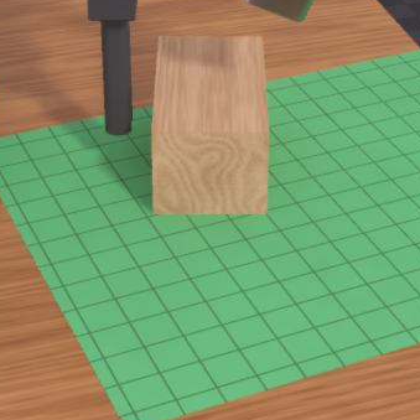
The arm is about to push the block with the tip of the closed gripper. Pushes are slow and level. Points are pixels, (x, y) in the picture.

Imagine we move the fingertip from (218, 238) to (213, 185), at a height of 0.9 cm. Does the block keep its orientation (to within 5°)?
Yes.
